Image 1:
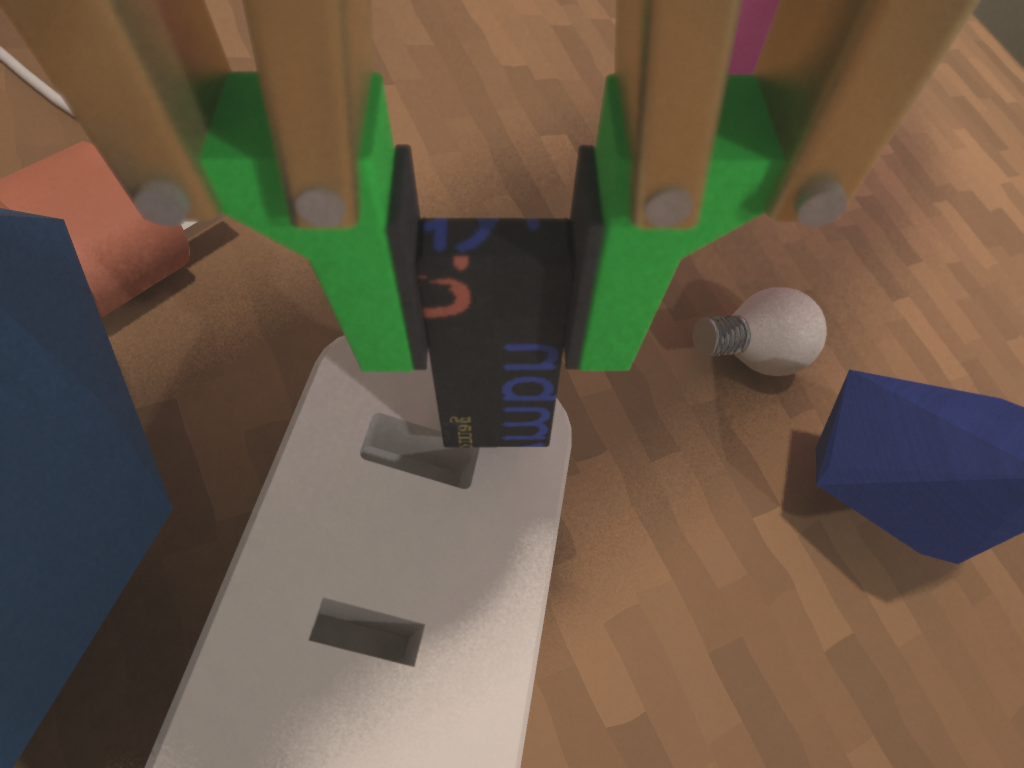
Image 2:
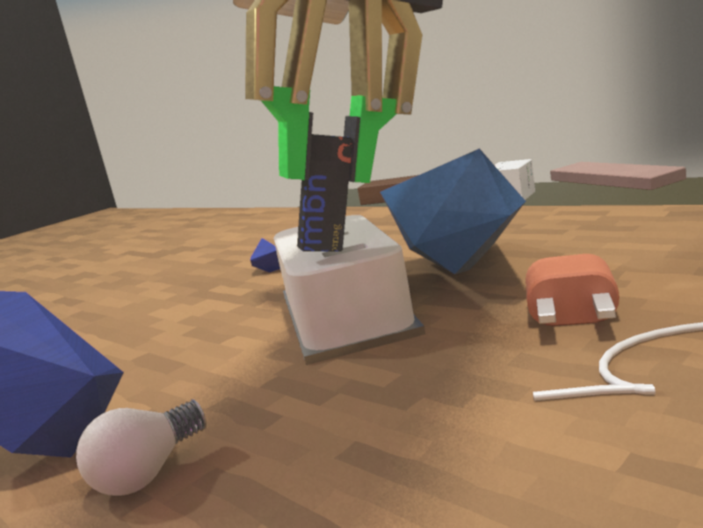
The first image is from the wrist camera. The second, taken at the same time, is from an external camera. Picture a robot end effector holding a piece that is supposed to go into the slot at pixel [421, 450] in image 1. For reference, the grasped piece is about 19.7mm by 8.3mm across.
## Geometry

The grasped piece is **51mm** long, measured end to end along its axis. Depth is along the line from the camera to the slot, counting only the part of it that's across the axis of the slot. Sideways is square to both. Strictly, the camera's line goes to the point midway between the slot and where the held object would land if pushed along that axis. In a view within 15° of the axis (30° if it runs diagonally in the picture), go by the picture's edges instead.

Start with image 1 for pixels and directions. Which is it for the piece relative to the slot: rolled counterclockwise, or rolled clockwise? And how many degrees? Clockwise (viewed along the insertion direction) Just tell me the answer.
Counterclockwise, 12 degrees
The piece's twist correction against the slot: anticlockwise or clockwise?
The twist correction is clockwise.
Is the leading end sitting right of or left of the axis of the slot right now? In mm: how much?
Right, 10 mm
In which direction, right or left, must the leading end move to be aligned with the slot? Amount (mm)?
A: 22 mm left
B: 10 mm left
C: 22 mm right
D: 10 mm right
B
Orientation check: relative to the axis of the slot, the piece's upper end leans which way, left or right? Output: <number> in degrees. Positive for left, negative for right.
16
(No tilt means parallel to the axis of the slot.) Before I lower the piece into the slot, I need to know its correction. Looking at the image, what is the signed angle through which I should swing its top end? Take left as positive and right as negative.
-16°
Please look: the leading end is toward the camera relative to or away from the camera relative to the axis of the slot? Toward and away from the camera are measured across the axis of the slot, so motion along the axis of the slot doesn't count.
Away
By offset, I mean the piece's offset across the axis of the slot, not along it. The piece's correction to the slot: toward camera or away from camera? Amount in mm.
Toward camera, 9 mm.
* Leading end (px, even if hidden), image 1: (496, 429)
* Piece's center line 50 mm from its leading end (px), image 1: (495, 243)
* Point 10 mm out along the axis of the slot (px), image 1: (431, 428)
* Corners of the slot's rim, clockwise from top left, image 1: (374, 410), (480, 444), (469, 491), (357, 457)
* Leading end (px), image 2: (319, 250)
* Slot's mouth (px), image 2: (344, 250)
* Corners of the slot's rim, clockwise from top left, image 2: (321, 252), (364, 242), (368, 247), (324, 257)
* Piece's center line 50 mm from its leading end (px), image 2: (328, 137)
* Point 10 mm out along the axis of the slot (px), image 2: (340, 229)
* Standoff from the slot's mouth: 4 mm
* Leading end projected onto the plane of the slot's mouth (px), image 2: (321, 259)
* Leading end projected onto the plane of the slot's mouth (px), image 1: (490, 438)
